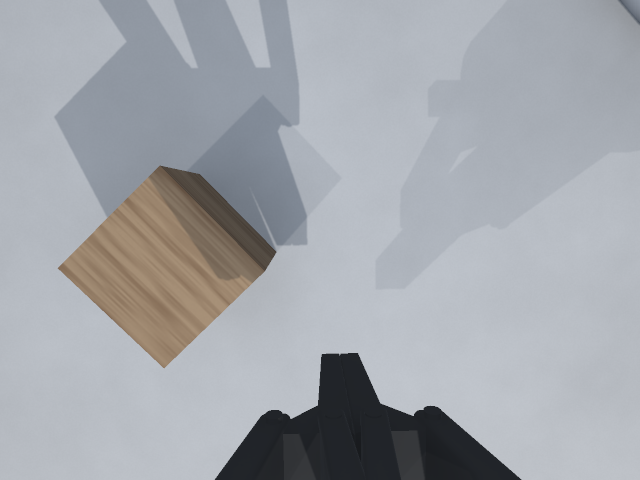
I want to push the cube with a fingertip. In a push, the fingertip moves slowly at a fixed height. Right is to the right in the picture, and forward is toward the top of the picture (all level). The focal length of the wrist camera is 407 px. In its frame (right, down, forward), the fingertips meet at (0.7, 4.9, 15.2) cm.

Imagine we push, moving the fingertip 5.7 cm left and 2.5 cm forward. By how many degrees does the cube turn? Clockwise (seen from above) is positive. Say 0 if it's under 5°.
18

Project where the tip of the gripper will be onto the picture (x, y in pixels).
(183, 307)

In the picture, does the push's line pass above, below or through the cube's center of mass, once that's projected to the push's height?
Below it

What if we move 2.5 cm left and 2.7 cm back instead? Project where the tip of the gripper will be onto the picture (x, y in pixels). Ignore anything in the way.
(274, 439)

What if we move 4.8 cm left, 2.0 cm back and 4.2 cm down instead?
(232, 375)
